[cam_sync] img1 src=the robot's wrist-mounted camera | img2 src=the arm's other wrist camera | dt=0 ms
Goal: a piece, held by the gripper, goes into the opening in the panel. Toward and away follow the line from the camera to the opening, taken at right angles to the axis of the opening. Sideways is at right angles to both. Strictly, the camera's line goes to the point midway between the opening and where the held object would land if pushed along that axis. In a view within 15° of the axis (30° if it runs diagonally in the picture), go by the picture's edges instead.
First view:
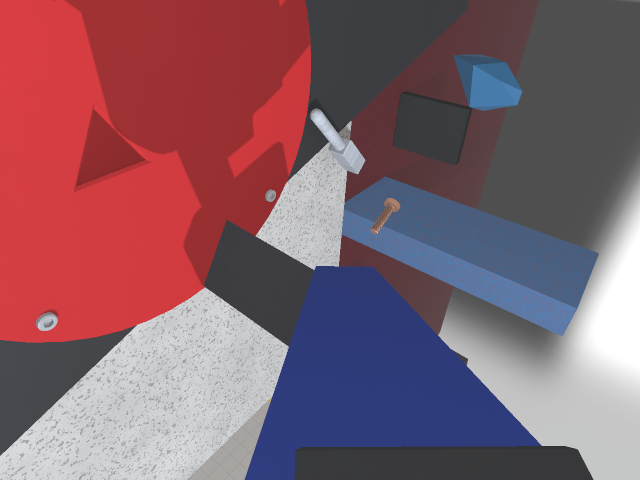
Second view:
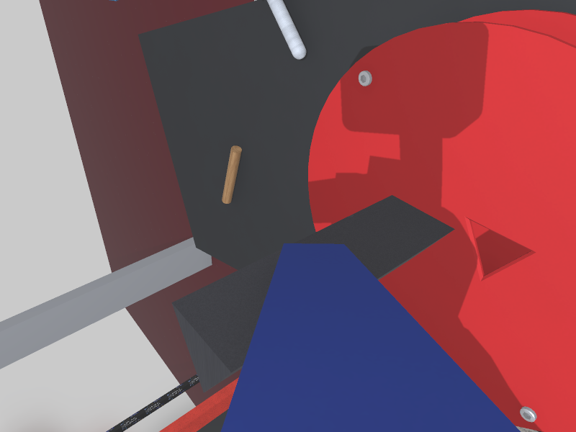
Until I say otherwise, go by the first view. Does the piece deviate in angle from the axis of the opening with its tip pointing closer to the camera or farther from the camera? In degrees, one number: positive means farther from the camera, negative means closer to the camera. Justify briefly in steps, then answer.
If it were straight, the piece would be seen about 51° from end-on
It's seen about 53° from end-on
Its tail end leans 53 - 51 = 2° farther from the camera, so its tip points closer to the camera
Final answer: -2
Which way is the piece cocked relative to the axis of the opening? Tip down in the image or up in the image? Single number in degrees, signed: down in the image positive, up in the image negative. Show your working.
Tip at [229, 253]
20 mm back along its center line: [277, 283]
If it were straight, that would be at [277, 280]
The difference has a component of 2.0 px down in the image
At about 3.53 px/mm, that's 2.0 / 3.53 = 0.6 mm
Its tail end leans asin(0.6 / 20) = 2° that way, so its tip points up in the image
Final answer: -2
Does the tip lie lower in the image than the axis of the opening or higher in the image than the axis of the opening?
lower
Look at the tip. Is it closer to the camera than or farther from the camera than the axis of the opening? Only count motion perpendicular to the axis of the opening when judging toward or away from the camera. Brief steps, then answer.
The first view: tip at [229, 253], opening at [108, 153]
The second view: tip at [417, 228], opening at [492, 250]
Let g be the gap along the axis, d the offset away from the first view's camera, and s the offset downward in the first view
s ≈ 8.8 mm
In the first view it looks 41.7 mm out along the axis: 0.54 g + 0.84 d - 0.05 s = 41.7
In the second view it looks 11.2 mm out along the axis: 0.62 g - 0.34 d - 0.71 s = 11.2
Solving: g = 41.1 mm, d = 23.7 mm
Final answer: farther
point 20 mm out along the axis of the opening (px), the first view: [147, 173]
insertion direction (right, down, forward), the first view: [-0.79, -0.38, 0.48]
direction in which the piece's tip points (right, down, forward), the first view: [-0.78, -0.41, 0.46]
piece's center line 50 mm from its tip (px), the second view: [290, 303]
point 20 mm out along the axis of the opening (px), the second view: [462, 273]
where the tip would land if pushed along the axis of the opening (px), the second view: [487, 184]
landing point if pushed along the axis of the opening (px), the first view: [151, 207]
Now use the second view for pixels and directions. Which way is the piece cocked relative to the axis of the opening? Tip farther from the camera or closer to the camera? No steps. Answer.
farther
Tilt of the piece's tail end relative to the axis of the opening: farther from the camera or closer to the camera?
closer
